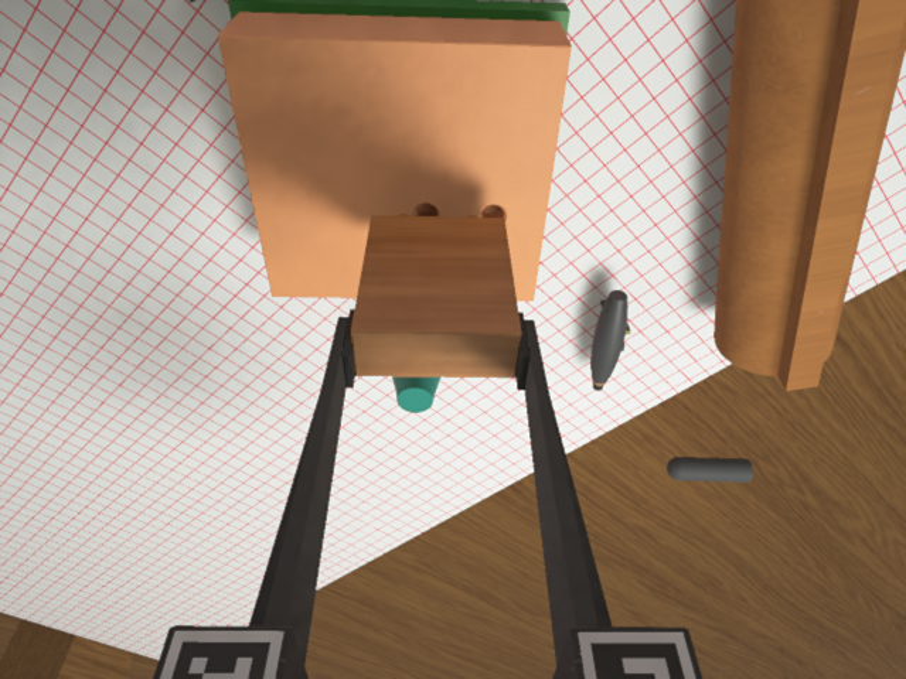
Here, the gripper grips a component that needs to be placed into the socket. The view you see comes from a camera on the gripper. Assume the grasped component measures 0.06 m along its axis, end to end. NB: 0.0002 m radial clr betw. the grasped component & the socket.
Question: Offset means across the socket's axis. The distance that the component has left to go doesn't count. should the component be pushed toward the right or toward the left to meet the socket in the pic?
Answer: toward the right

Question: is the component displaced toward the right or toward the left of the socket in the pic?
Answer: toward the left

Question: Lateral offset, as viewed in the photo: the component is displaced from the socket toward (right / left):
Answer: Left
